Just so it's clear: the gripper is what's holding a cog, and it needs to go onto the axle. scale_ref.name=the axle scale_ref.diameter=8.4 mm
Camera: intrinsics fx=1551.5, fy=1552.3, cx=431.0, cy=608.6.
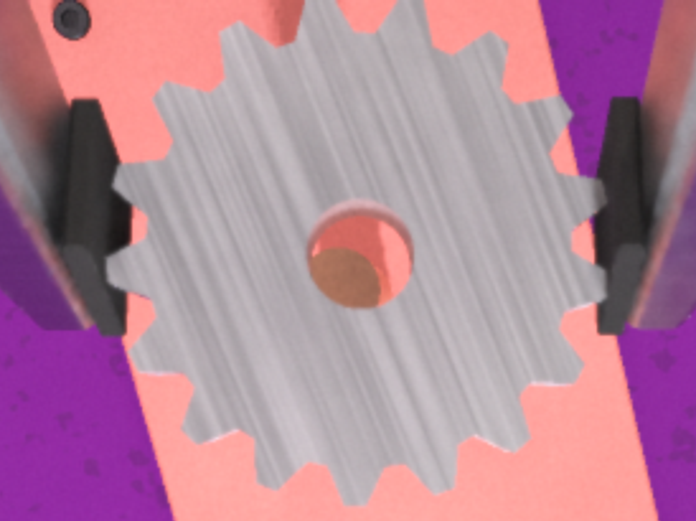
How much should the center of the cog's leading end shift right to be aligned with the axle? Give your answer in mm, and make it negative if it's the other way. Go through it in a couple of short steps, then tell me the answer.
Leading end at x=360, y=267, axle at x=339, y=290
Gap along the axis ≈ 18.2 mm
Pushed straight on, it lands at x=368, y=272
Its miss has a component of 29.4 px right
Scale that way ≈ 9.89 px/mm
Offset = 29.4 / 9.89 = 3.0 mm
Answer: -3.0
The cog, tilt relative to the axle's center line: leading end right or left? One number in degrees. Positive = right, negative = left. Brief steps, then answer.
Leading end at x=360, y=267
10 mm back along its center line: x=360, y=256
If it were straight, that would be at x=355, y=263
The difference has a component of 4.9 px right
At about 12.03 px/mm, that's 4.9 / 12.03 = 0.4 mm
Its tail end leans asin(0.4 / 10) = 2° that way, so its leading end points left
Answer: -2
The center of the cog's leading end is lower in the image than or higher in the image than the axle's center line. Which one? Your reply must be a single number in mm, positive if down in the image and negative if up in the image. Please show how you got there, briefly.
Leading end at x=360, y=267, axle at x=339, y=290
Gap along the axis ≈ 18.2 mm
Pushed straight on, it lands at x=368, y=272
Its miss has a component of 18.0 px up in the image
Scale that way ≈ 10.11 px/mm
Offset = 18.0 / 10.11 = 1.8 mm
Answer: -1.8
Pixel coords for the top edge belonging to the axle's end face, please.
x=338, y=247
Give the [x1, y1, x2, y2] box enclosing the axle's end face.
[297, 247, 380, 332]
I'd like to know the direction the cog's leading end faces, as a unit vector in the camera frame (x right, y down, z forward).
[-0.04, -0.13, 0.99]
